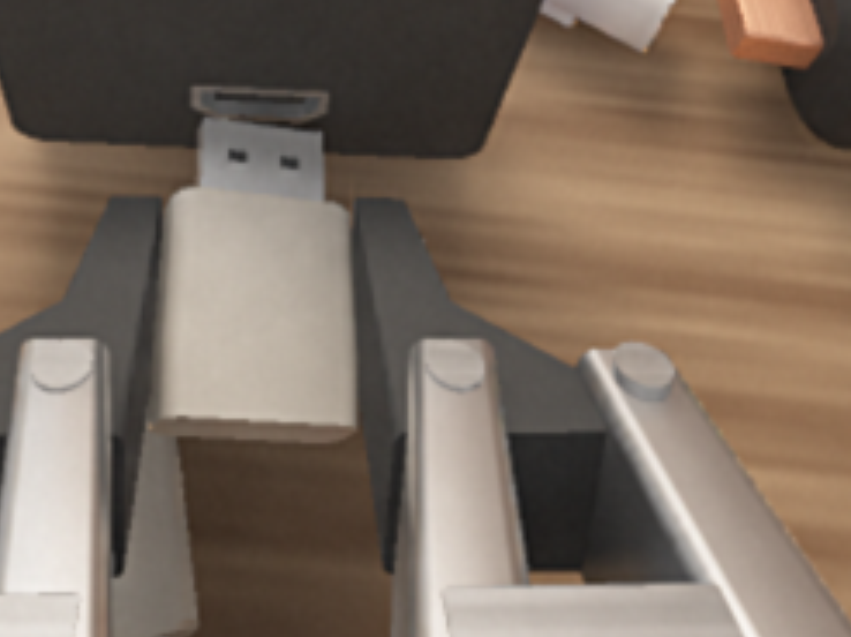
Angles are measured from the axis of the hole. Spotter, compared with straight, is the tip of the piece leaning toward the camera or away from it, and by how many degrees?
Toward the camera, 3°
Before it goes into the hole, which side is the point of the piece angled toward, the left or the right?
It's angled toward the left.
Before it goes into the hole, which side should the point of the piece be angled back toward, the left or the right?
It should be angled back toward the right.
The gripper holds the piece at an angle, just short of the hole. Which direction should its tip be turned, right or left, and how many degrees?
Right, 2 degrees
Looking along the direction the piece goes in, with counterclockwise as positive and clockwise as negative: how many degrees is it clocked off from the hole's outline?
-15°
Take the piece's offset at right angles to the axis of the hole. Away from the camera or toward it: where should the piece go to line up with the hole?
Away from it
